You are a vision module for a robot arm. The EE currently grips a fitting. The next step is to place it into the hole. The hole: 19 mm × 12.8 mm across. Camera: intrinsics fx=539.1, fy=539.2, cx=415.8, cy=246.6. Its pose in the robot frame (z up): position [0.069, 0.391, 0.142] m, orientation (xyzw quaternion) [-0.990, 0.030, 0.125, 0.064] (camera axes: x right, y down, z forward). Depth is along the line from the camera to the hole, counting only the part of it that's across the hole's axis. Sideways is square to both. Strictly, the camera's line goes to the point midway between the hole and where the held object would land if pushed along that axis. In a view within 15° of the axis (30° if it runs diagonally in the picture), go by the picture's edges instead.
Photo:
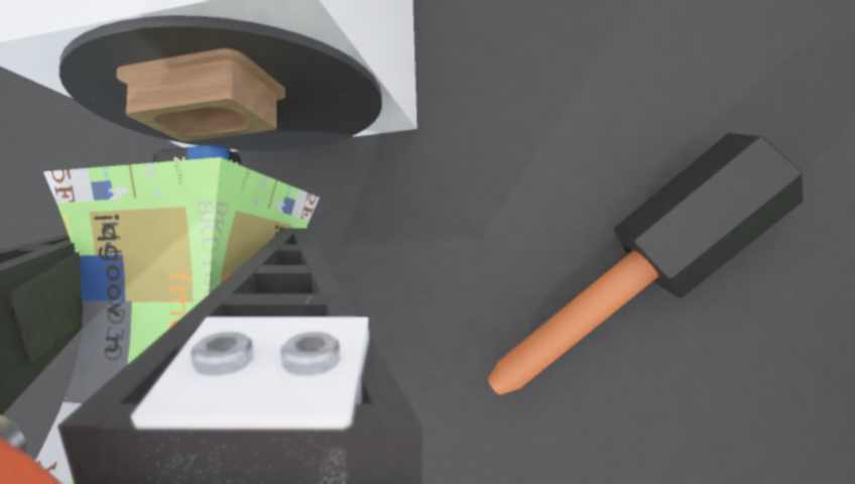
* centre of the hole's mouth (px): (204, 122)
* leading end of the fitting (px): (198, 154)
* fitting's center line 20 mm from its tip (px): (194, 249)
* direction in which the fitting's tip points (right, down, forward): [0.00, -1.00, 0.09]
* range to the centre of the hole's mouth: 12.5 cm
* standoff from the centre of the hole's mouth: 7 mm
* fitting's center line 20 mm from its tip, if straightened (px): (196, 249)
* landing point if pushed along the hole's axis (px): (199, 121)
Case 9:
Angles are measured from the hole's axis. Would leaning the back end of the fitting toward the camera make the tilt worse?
No
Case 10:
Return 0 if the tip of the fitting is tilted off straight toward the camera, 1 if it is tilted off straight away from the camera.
0
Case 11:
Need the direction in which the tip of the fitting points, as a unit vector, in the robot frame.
[0.05, 1.00, 0.03]
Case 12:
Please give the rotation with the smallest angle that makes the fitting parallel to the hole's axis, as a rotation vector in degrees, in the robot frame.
[-2, 0, 2]
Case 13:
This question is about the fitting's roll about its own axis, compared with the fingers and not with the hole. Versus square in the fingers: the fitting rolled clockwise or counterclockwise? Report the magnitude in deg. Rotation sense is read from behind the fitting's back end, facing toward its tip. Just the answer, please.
16 deg counterclockwise
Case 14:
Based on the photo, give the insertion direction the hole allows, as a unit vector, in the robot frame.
[0.01, 1.00, 0.00]
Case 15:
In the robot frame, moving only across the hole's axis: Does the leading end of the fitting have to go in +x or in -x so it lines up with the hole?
+x
